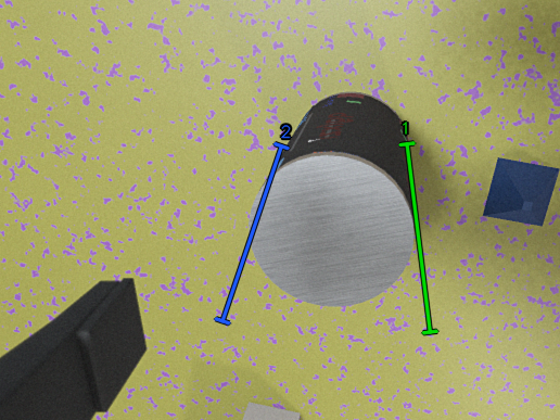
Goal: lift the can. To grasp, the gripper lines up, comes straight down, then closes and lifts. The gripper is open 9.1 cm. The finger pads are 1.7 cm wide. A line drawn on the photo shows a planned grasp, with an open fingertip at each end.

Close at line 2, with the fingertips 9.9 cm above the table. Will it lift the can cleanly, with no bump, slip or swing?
No.
